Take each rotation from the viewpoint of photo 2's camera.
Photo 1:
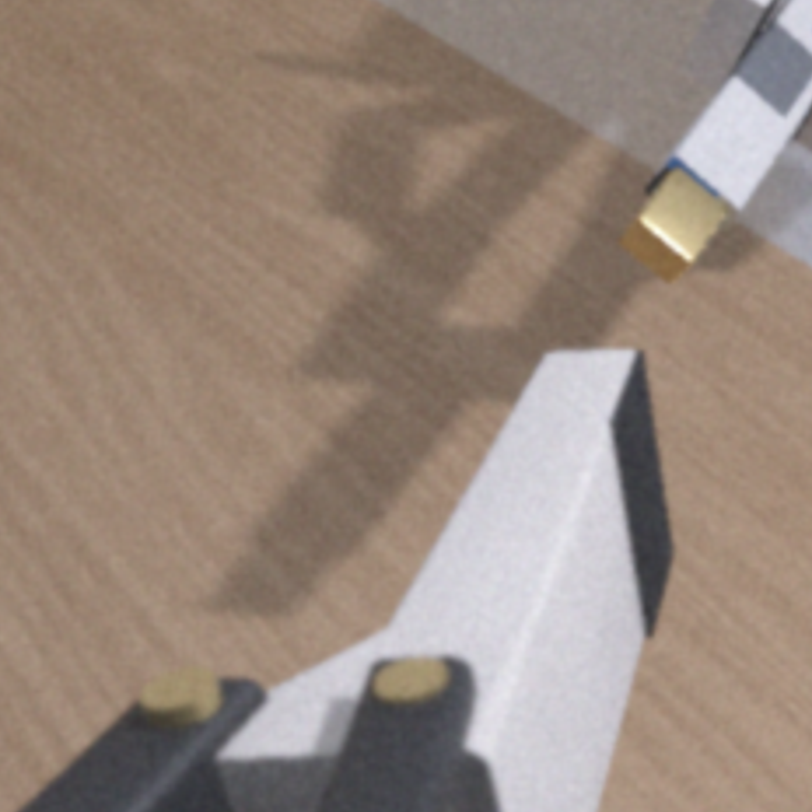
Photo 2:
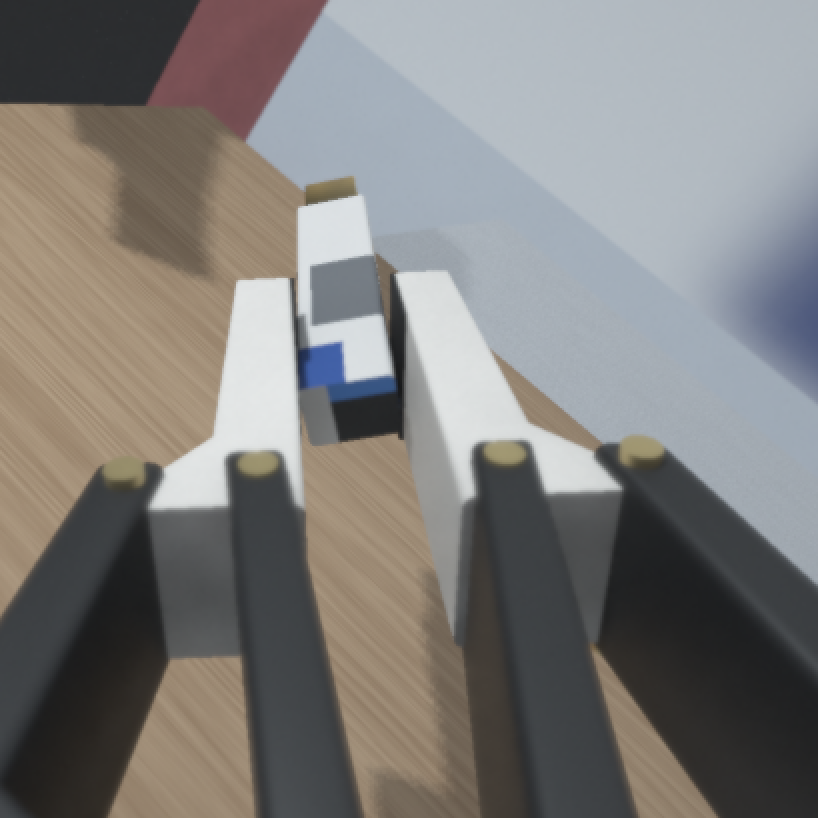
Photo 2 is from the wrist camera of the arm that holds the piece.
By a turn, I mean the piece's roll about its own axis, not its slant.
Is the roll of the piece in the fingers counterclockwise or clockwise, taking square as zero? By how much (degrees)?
10 degrees counterclockwise
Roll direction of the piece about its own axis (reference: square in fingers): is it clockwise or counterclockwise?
Counterclockwise
